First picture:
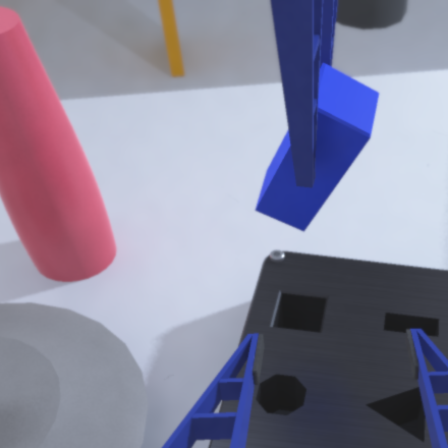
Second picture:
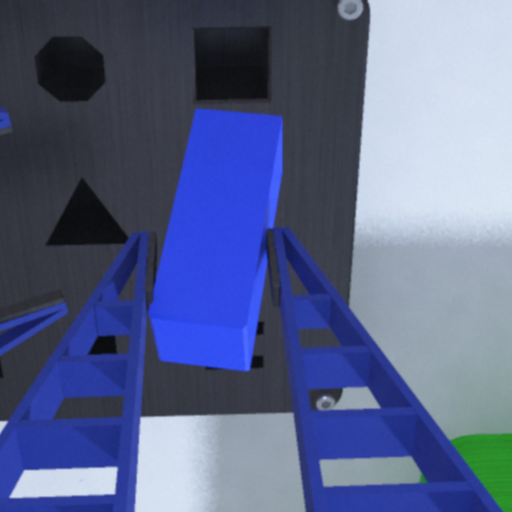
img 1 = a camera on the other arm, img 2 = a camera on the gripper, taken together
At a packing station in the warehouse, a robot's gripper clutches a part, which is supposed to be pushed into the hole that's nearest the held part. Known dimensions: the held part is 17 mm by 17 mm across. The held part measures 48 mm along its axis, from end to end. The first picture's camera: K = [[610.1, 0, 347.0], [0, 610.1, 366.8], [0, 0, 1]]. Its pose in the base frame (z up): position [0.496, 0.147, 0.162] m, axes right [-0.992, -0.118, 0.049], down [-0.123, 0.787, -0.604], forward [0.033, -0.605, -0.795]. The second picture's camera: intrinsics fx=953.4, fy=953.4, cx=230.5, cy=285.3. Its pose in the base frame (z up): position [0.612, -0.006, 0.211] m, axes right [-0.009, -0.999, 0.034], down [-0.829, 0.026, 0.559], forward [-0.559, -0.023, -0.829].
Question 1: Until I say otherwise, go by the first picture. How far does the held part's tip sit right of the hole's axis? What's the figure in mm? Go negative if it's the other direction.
-4.3
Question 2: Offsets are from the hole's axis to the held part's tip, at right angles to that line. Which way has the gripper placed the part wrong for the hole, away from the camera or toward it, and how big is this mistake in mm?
Away from the camera, 0.9 mm.
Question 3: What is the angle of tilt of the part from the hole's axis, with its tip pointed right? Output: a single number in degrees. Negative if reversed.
-22
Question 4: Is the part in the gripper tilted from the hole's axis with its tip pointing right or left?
Left
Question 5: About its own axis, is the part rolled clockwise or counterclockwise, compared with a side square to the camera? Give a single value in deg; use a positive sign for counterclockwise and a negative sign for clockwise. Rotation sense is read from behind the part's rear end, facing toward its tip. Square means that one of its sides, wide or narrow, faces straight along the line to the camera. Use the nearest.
13
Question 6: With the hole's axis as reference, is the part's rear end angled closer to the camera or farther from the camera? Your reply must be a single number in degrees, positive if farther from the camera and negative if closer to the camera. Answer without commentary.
-17
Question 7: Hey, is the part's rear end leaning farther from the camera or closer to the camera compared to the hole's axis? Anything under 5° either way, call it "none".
Closer
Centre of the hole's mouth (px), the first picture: [300, 310]
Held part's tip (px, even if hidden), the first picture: [284, 202]
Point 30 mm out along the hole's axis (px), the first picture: [299, 253]
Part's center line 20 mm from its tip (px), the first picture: [307, 164]
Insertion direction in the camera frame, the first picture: [-0.05, 0.60, 0.80]
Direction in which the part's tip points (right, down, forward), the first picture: [-0.43, 0.34, 0.84]
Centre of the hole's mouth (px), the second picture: [231, 66]
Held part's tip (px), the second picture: [240, 138]
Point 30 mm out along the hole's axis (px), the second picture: [236, 115]
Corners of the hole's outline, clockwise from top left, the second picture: [193, 30], [269, 29], [268, 100], [195, 101]
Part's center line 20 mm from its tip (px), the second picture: [225, 218]
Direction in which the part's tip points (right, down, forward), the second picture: [0.16, -0.84, 0.51]
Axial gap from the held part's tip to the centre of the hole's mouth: 51.3 mm
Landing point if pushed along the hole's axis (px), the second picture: [232, 49]
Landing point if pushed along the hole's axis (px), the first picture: [288, 309]
